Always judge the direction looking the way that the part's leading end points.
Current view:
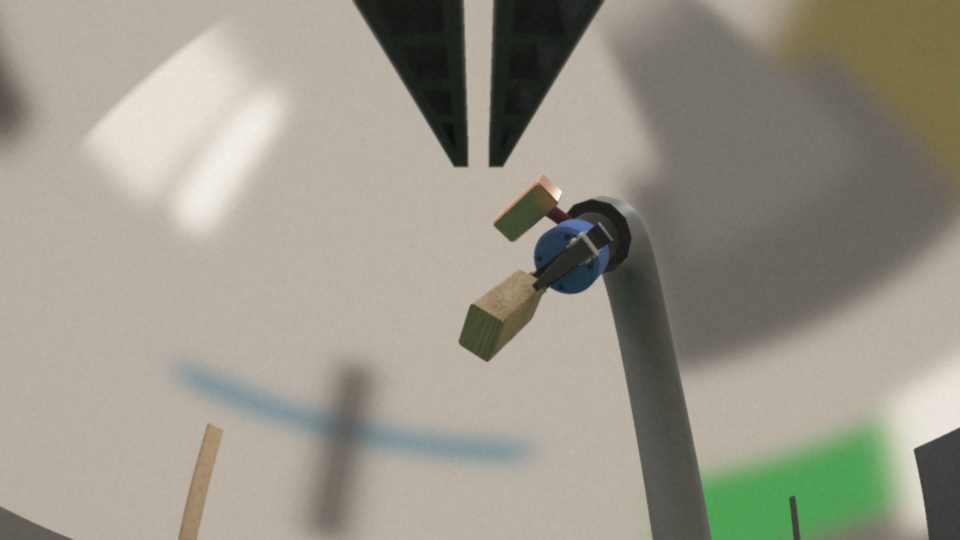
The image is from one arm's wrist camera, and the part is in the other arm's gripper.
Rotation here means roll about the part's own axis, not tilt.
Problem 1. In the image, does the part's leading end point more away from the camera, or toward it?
toward
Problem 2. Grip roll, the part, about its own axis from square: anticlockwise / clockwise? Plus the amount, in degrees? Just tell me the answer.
clockwise, 27.4°
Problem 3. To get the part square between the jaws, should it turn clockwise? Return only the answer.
no
